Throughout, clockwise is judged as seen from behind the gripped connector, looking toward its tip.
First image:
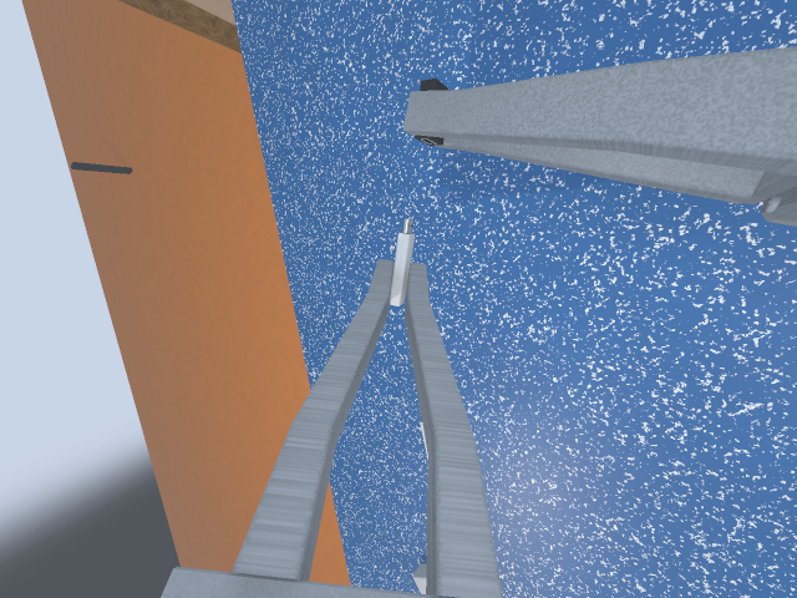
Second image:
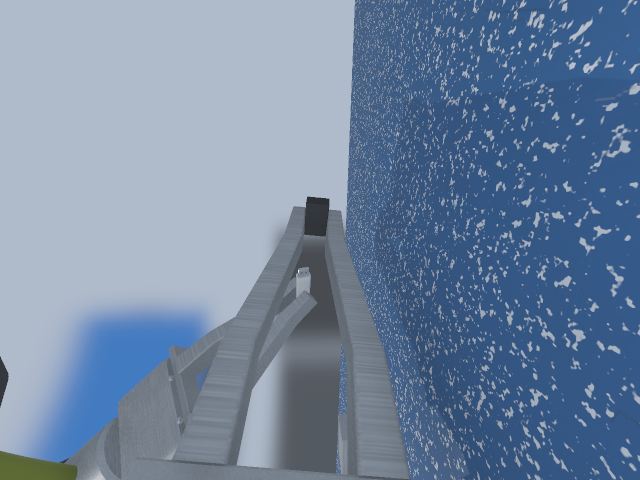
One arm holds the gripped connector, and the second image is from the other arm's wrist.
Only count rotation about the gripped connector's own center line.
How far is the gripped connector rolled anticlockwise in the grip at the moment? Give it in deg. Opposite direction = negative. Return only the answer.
17
